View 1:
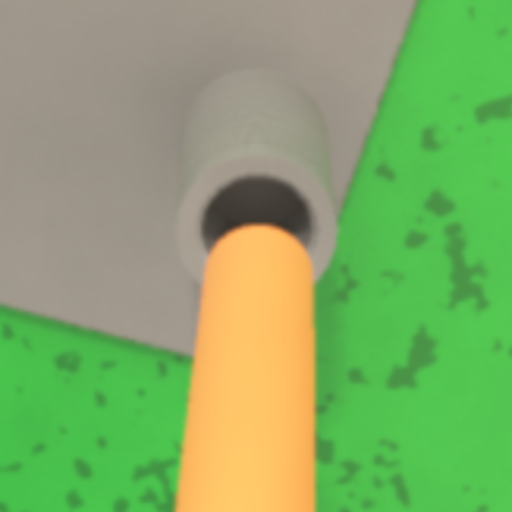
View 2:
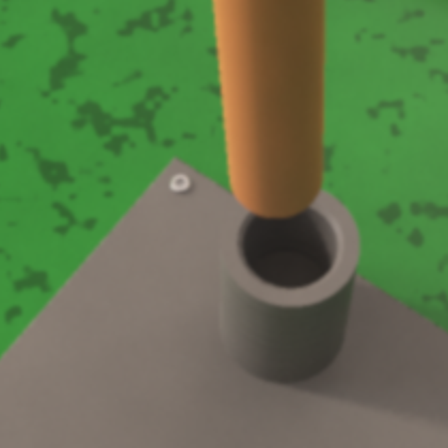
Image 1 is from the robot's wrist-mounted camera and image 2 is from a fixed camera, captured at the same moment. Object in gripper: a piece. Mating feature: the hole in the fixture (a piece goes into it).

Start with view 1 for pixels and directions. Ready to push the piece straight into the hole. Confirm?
Not yet. Swing the piece's tail end 2° right and 3° away from the camera, pivoting on its tip. Shift the piece 3.6 mm away from the camera. Then slide it straight in.

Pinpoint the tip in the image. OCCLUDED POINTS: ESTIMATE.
x=258, y=277

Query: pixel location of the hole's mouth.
x=256, y=233

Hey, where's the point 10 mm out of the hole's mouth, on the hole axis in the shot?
x=257, y=260

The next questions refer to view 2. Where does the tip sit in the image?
x=276, y=176

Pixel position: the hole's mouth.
x=290, y=242

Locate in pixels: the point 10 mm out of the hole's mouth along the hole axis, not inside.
x=292, y=217

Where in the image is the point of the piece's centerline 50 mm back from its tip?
x=270, y=17

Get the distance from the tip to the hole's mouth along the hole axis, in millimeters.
23.1 mm

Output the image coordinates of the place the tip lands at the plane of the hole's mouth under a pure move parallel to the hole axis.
x=272, y=237

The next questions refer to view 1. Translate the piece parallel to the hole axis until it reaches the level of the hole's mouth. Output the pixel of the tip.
x=257, y=212
